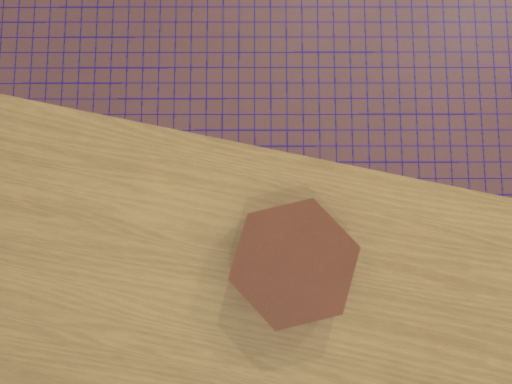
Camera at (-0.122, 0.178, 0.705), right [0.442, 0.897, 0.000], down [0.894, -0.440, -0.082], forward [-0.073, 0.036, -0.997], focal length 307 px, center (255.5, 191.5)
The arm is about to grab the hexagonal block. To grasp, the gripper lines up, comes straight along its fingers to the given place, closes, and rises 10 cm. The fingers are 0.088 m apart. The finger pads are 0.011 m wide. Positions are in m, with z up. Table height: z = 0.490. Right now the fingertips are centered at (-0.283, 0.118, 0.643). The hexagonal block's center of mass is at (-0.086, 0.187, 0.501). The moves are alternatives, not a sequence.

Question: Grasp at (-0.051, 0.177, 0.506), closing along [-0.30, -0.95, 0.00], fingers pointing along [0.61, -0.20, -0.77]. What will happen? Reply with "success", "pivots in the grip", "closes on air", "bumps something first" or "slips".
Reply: slips

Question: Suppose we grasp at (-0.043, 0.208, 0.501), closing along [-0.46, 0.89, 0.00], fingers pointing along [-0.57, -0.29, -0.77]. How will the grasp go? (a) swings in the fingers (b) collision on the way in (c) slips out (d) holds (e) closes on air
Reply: e

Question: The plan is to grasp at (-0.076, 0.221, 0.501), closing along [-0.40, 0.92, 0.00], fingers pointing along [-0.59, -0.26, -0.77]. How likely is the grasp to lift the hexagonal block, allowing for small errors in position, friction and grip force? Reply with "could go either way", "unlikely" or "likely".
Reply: unlikely
